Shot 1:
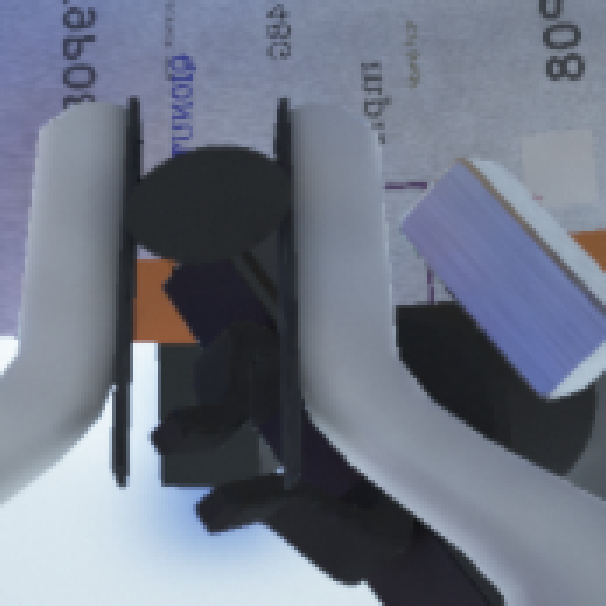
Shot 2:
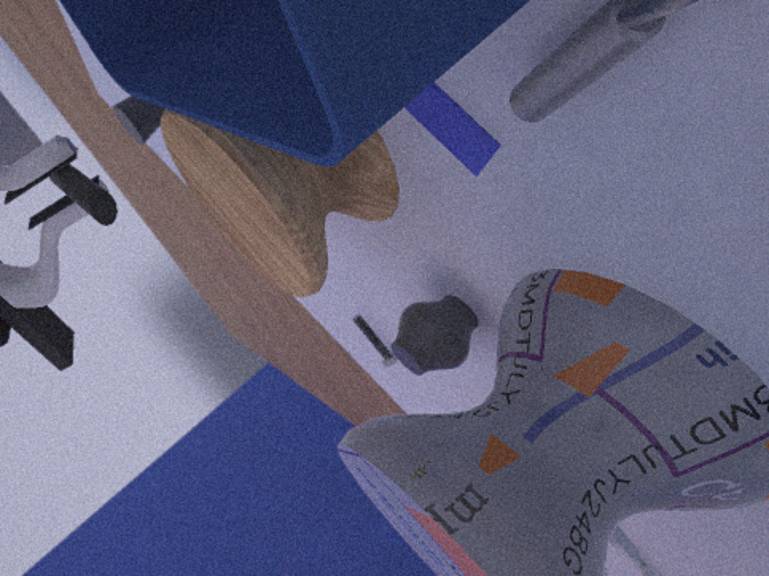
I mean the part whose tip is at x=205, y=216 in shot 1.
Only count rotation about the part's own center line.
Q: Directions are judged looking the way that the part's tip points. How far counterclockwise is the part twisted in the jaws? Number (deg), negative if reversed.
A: 15.6

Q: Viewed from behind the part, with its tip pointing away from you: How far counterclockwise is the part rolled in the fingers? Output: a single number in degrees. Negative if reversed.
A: 15.6
